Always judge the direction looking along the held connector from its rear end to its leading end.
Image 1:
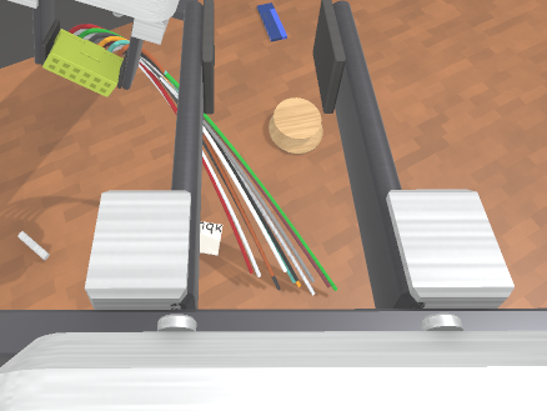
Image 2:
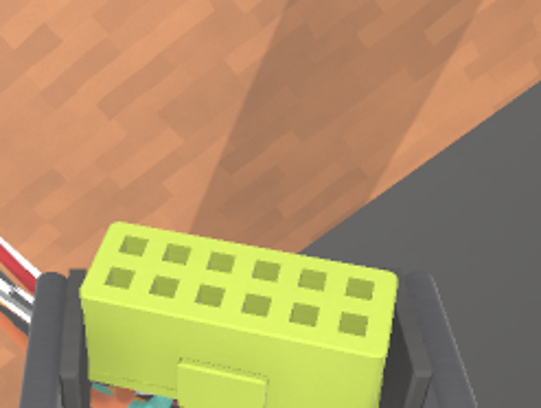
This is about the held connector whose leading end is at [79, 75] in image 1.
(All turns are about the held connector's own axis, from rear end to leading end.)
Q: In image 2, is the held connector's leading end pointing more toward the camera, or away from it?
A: toward
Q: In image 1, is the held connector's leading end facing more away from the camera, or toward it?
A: toward
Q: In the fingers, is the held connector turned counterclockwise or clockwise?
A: counterclockwise
